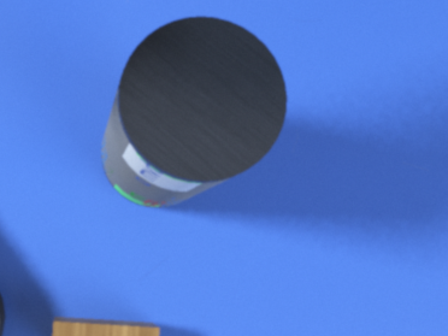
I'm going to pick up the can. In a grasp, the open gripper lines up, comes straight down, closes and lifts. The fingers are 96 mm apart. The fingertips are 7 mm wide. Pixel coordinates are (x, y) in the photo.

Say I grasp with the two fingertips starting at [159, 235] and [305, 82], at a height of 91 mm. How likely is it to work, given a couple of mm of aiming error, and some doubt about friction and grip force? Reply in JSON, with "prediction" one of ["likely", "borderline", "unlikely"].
{"prediction": "borderline"}
